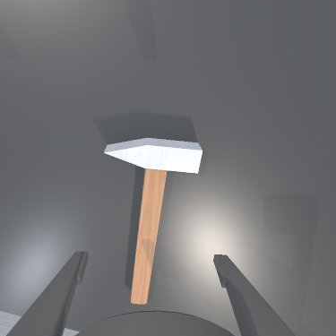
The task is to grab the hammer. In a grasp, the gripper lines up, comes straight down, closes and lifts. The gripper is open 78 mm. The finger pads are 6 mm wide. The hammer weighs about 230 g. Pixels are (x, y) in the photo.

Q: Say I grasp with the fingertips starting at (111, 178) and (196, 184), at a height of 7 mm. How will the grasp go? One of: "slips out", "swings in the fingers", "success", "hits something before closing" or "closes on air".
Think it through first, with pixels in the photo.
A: Way in: clear.
The fingers overlap it by 8 mm from their tips.
Width at the pads: 18 mm
Once gripped, the pads press on it head-on.
Weight: about 230 g
Center of mass: (159, 166), 17 mm horizontally from the middle of where it's gripped
The pads can hold that.
Answer: success
